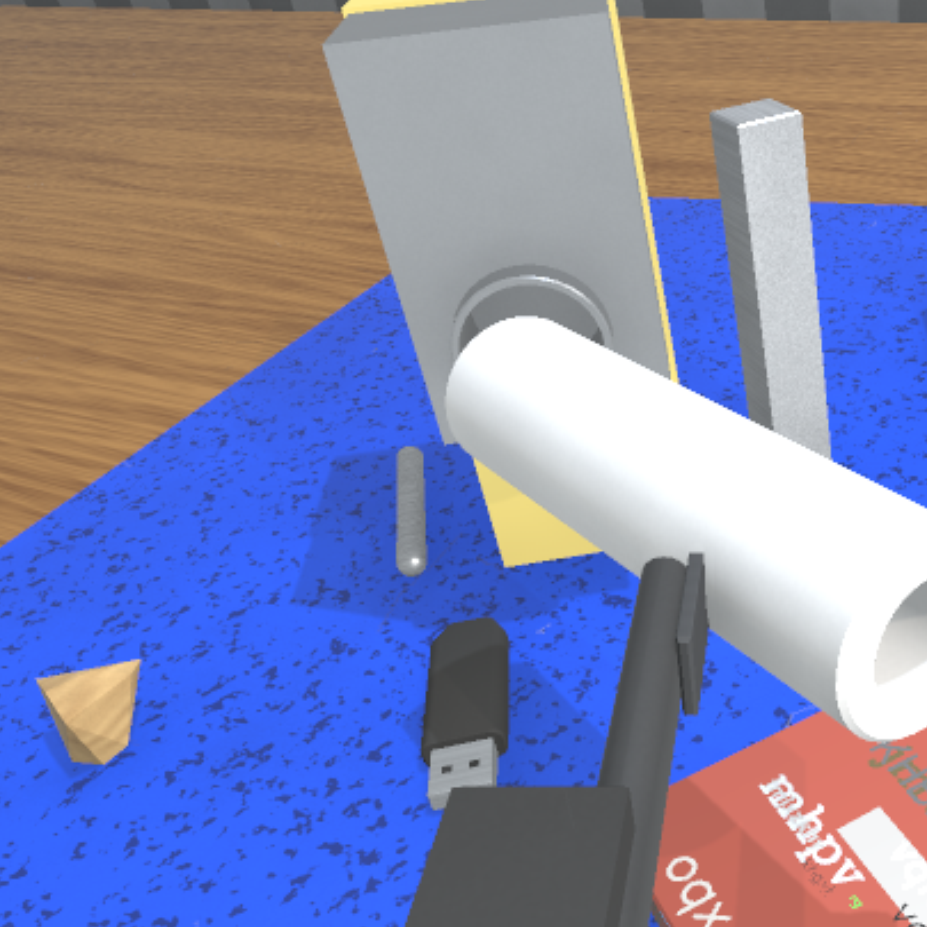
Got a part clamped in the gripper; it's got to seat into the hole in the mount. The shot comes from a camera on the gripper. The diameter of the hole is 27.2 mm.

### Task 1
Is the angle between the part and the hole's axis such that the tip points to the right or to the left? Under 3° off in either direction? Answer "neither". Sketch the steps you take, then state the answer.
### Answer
Tip at x=520, y=393
50 mm back along its center line: x=689, y=495
If it were straight, that would be at x=503, y=567
The difference has a component of 179.4 px to the right
At about 7.32 px/mm, that's 179.4 / 7.32 = 24.5 mm
Its back end leans asin(24.5 / 50) = 29° that way, so its tip points to the left
=> left
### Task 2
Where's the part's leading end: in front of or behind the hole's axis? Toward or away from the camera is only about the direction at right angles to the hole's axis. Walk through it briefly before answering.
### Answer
Tip at x=520, y=393, hole at x=532, y=351
Gap along the axis ≈ 25.4 mm
Pushed straight in, it lands at x=526, y=330
Its miss has a component of 20.0 px toward the viewer
Scale that way ≈ 4.76 px/mm
Offset = 20.0 / 4.76 = 4.2 mm
=> in front
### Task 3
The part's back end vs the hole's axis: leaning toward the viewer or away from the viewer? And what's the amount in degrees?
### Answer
toward, 12°
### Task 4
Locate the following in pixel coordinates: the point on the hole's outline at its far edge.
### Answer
x=527, y=413
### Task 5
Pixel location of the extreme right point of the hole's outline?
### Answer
x=604, y=359
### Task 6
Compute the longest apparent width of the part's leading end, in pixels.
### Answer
157 px
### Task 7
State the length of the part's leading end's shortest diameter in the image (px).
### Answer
136 px
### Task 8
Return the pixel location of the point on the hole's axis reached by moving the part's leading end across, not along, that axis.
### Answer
x=527, y=415
